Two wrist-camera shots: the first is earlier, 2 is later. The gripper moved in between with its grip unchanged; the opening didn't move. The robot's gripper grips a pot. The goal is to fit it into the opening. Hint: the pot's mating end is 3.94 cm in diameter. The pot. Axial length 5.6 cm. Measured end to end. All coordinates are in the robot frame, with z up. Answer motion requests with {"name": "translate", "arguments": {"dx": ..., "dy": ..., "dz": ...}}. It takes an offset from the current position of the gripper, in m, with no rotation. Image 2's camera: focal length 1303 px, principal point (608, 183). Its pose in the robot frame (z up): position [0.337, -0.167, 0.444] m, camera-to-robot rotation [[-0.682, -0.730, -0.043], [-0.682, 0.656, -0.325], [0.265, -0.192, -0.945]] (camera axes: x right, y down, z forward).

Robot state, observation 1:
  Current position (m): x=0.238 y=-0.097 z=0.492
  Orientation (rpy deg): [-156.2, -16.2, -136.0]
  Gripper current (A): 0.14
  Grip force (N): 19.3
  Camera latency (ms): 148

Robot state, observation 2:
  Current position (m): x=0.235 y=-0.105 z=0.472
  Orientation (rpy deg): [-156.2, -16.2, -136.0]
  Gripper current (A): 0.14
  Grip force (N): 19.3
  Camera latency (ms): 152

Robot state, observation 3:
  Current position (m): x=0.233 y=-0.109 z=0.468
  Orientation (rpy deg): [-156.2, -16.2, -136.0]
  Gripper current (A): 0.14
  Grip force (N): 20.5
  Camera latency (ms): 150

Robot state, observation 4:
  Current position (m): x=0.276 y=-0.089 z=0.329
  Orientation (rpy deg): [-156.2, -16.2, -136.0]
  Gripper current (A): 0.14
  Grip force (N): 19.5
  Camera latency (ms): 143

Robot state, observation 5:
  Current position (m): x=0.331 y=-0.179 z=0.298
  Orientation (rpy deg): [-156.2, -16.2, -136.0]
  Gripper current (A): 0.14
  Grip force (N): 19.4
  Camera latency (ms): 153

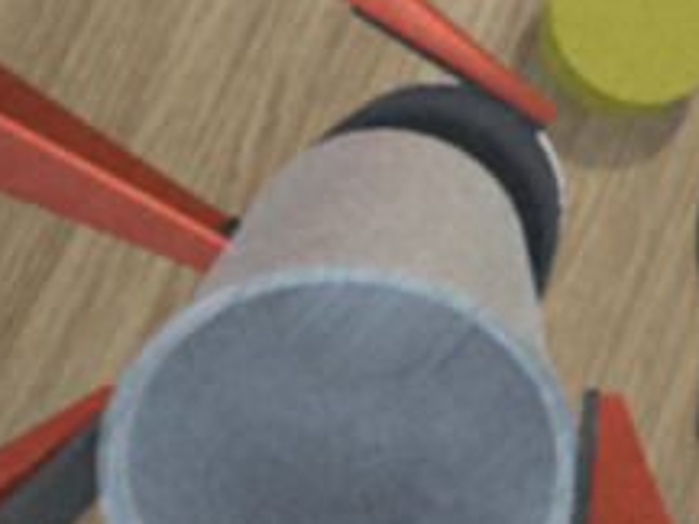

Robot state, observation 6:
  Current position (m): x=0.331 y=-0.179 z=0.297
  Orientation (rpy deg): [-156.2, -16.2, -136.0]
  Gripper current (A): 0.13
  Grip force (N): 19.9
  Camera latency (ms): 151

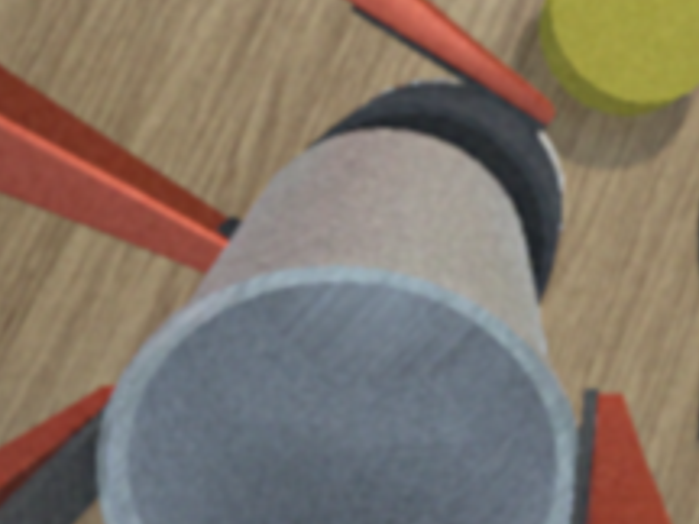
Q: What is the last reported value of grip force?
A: 19.9 N

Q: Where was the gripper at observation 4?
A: x=0.276 y=-0.089 z=0.329
